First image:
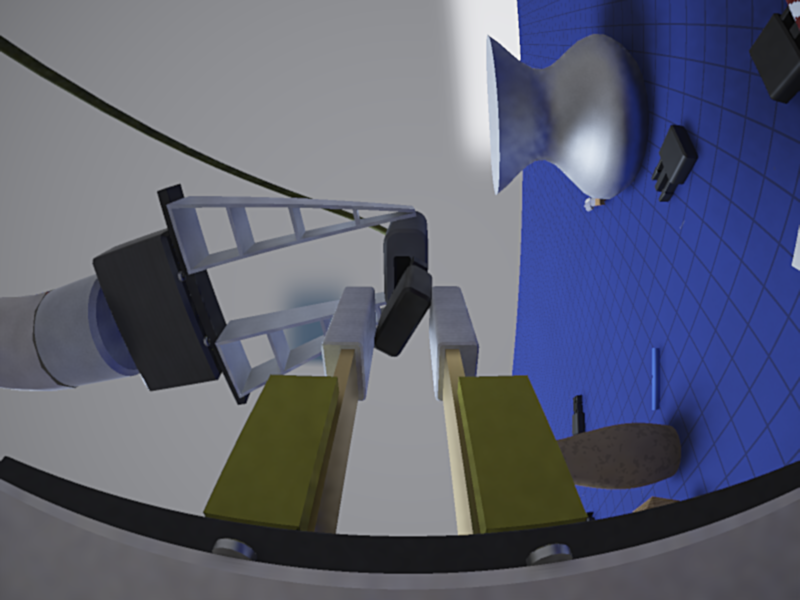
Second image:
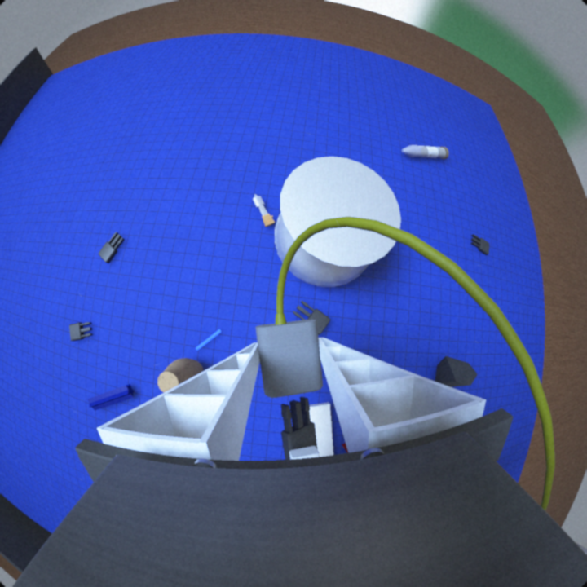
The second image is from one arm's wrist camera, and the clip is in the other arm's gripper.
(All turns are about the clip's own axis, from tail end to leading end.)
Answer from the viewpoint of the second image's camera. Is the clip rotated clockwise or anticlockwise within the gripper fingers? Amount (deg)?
anticlockwise, 29°

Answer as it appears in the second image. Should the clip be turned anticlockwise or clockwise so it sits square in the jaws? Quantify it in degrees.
clockwise, 29°
